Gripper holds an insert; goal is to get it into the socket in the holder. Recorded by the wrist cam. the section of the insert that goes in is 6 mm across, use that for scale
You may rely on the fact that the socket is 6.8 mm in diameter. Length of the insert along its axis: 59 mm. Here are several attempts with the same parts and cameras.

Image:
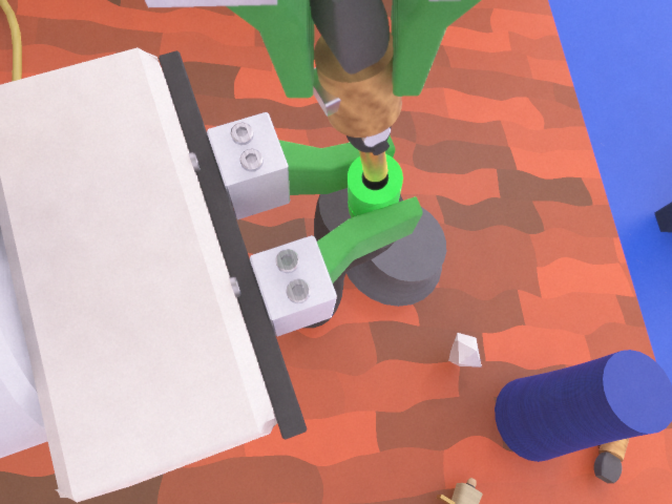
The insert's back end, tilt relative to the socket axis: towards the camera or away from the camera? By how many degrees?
Away, 7.8°

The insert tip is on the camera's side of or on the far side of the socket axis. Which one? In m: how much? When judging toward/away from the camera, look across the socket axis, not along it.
Camera's side, 0.0013 m
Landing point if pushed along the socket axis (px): (374, 182)

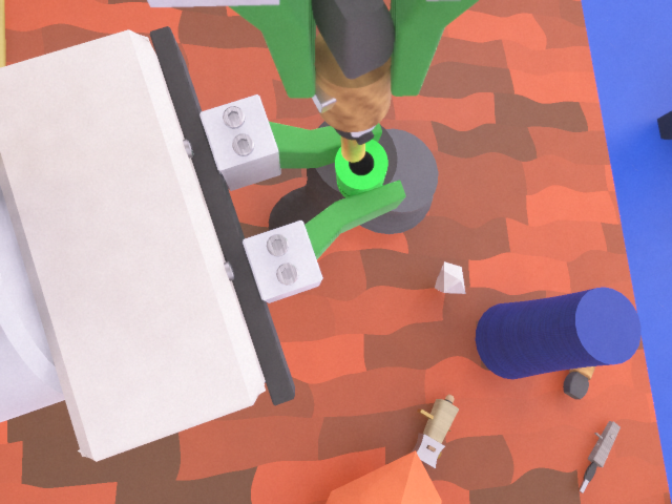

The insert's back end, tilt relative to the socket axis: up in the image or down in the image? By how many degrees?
Up, 10.4°

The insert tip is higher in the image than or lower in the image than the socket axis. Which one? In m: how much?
Higher, 0.0001 m
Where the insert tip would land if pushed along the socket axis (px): (353, 162)

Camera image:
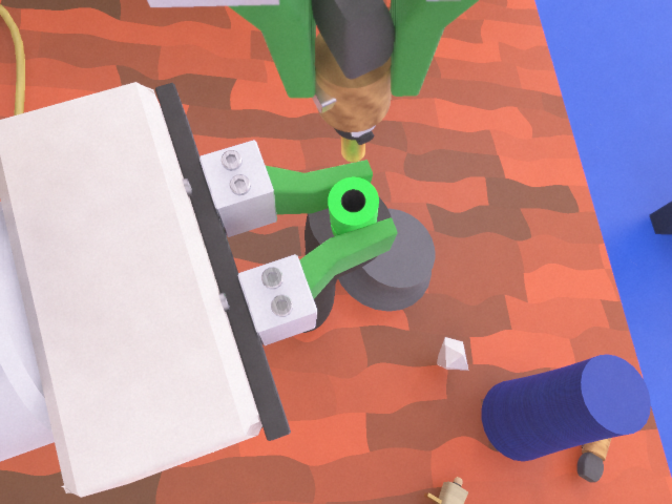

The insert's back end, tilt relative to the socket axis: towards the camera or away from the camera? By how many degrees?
0.0°

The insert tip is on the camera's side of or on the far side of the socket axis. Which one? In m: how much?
Far side, 0.0057 m
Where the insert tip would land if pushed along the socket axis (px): (353, 181)
